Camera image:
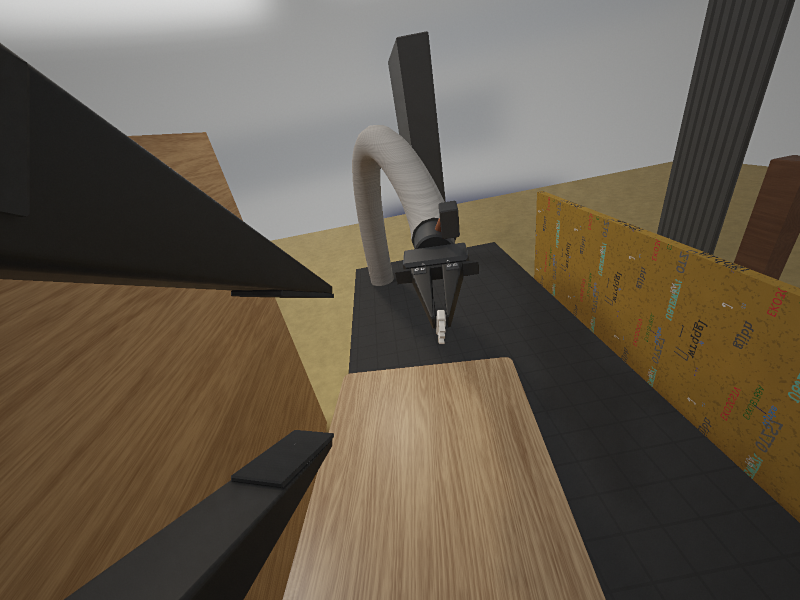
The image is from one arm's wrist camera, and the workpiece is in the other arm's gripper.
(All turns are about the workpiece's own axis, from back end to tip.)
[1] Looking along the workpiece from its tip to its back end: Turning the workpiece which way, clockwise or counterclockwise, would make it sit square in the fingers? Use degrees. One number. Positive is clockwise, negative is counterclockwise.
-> -10
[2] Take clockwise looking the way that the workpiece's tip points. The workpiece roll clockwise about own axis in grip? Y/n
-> no
